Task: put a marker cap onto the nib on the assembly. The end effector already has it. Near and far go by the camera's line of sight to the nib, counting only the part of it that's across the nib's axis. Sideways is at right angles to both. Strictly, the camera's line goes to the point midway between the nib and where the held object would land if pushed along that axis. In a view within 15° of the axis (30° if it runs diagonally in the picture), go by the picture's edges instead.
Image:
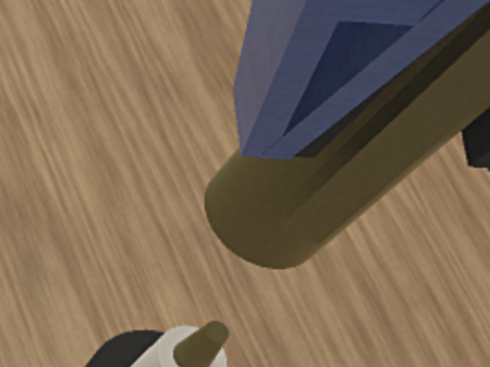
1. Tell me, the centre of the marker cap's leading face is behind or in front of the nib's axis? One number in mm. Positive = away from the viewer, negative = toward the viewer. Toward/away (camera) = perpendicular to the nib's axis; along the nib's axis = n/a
4
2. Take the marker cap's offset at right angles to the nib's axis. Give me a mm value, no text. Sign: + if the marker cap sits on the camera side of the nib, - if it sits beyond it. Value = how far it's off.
-4
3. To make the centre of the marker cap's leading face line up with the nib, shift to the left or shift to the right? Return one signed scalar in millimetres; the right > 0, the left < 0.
4
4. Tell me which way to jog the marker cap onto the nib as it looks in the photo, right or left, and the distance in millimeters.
Right, 4 millimeters
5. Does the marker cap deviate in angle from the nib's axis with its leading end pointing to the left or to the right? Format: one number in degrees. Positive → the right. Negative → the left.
-3
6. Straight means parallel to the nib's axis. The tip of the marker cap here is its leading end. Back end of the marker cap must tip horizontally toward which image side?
Left
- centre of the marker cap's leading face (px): (261, 216)
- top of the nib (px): (217, 331)
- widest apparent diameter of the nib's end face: 26 px
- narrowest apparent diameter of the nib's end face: 20 px
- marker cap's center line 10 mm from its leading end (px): (342, 137)
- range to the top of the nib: 9.5 cm
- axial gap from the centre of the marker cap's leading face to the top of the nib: 9 mm
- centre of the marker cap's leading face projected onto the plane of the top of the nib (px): (207, 278)
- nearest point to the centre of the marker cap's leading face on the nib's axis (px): (273, 274)
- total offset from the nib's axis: 5 mm
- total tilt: 4°
